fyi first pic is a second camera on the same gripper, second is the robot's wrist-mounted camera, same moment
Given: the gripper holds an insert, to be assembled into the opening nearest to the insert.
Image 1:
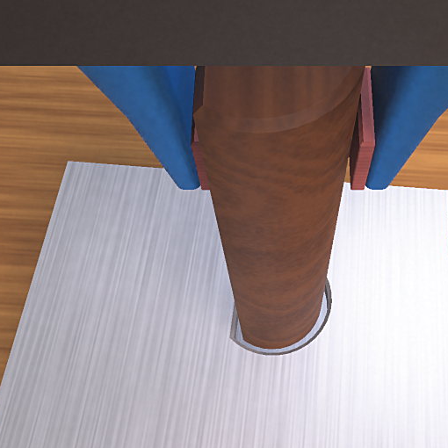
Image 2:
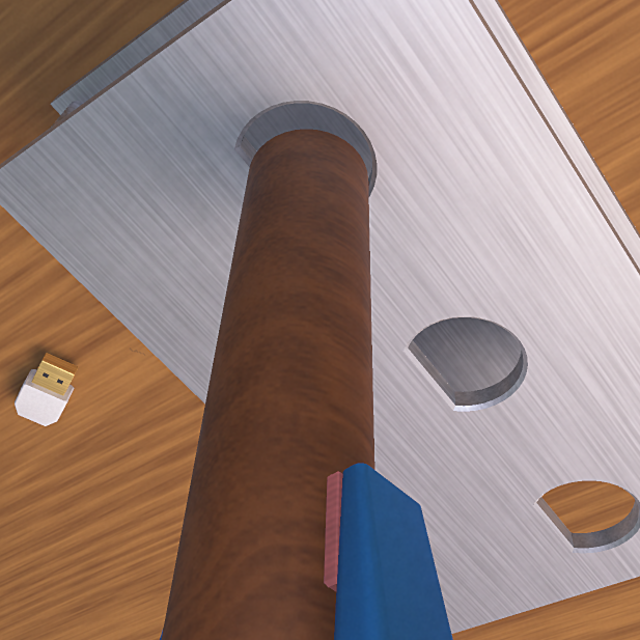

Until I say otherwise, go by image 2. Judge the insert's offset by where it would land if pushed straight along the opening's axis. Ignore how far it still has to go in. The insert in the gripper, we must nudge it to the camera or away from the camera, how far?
To the camera, 1.2 mm.

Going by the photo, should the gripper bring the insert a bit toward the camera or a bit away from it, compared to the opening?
A bit toward the camera, 1.2 mm.

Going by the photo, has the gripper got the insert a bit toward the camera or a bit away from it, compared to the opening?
A bit away from the camera, 1.2 mm.

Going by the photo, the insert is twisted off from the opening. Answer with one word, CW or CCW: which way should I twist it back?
CW

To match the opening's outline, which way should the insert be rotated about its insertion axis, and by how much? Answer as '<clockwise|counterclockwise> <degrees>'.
clockwise 5

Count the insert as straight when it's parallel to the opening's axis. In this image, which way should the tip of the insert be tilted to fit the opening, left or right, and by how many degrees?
Right, 4 degrees

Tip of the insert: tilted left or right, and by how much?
Left by 4°

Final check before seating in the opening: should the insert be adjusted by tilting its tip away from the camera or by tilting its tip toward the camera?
It should be adjusted by tilting its tip 3° away from the camera.

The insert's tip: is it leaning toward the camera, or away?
toward

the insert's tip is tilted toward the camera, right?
yes

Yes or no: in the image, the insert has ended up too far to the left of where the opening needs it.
No
